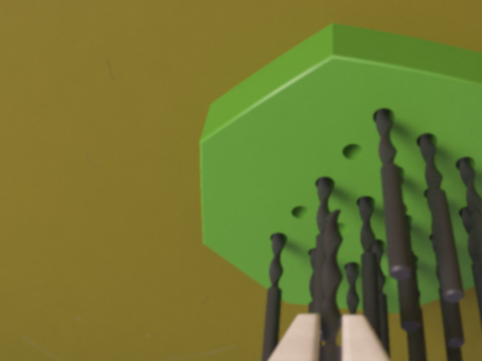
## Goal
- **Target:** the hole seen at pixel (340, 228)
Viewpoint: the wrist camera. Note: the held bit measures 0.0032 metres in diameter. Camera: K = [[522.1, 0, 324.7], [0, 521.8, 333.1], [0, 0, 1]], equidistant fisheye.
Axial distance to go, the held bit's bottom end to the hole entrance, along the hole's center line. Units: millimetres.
19 mm

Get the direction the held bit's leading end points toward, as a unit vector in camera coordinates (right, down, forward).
[0.03, -0.82, 0.58]

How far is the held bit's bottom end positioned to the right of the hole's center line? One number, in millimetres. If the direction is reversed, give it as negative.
-1

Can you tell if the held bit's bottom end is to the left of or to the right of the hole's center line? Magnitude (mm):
left, 1 mm

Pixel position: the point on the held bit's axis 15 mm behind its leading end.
(332, 283)

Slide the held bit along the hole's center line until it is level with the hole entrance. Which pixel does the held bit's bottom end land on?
(333, 143)

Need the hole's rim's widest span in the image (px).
18 px

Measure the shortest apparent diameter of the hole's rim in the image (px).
12 px

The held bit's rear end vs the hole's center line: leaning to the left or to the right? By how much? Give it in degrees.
left, 0.8°

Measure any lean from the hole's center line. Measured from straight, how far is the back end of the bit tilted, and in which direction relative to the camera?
5.0°, toward the camera

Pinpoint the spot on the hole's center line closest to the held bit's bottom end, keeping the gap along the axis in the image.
(340, 298)

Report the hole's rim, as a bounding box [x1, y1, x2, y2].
[331, 222, 349, 234]

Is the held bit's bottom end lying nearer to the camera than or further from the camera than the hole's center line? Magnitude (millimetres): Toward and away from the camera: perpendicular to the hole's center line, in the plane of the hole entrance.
nearer, 25 mm

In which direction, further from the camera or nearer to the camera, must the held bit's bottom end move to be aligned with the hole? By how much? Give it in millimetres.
further, 25 mm

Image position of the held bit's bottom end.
(333, 214)

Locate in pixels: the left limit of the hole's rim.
(330, 228)
